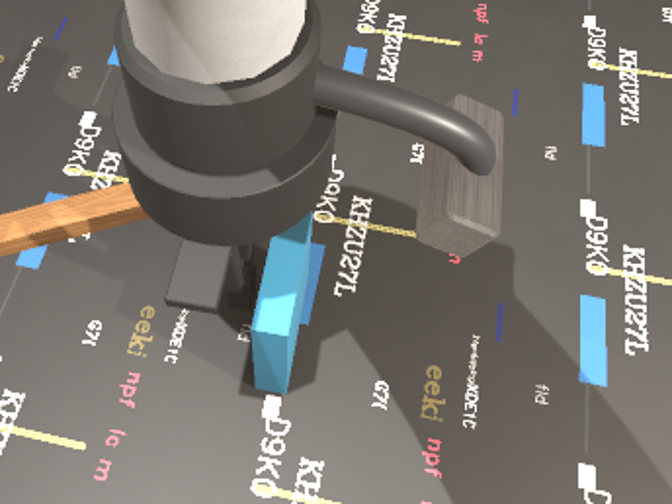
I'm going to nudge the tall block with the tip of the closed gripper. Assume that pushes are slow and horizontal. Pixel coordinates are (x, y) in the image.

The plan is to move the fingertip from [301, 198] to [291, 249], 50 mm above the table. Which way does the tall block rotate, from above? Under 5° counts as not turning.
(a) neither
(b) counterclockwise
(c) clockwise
a

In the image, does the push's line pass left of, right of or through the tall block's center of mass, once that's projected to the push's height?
Through it

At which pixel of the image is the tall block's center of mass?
[283, 300]

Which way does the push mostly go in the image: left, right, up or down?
down
